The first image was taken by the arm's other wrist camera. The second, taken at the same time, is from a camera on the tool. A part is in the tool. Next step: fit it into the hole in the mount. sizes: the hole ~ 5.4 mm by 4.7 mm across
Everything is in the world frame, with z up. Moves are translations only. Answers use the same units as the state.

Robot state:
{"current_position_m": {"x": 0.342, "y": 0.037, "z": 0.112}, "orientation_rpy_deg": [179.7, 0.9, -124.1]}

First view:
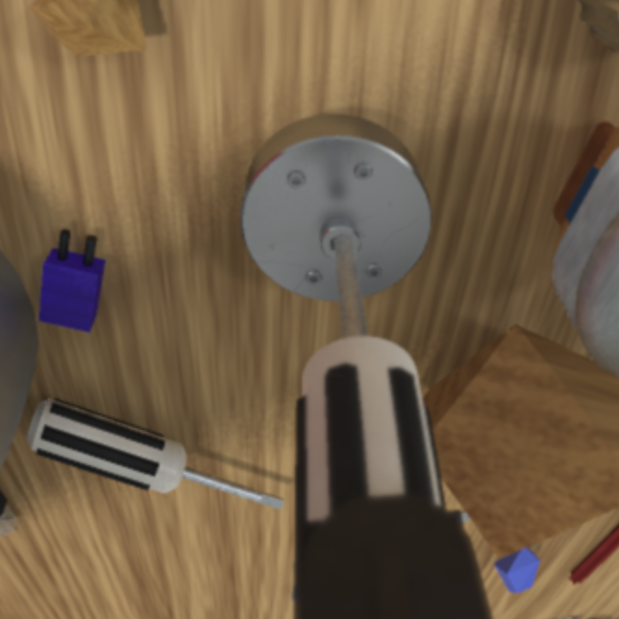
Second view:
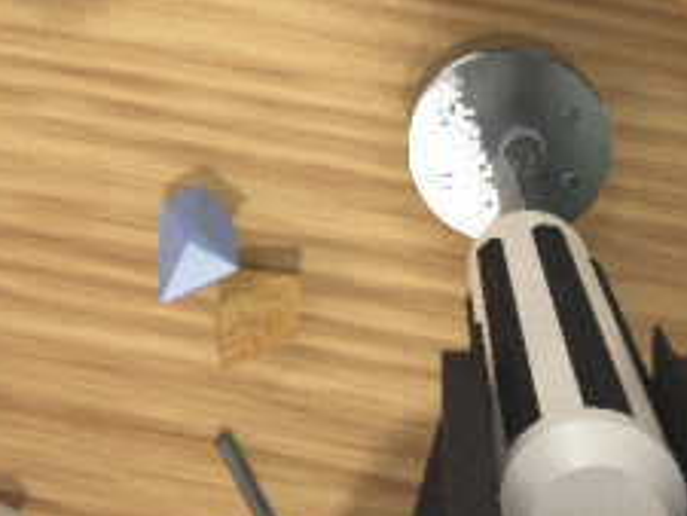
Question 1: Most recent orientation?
[179.7, 0.9, -124.1]

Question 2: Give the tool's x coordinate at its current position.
0.342 m
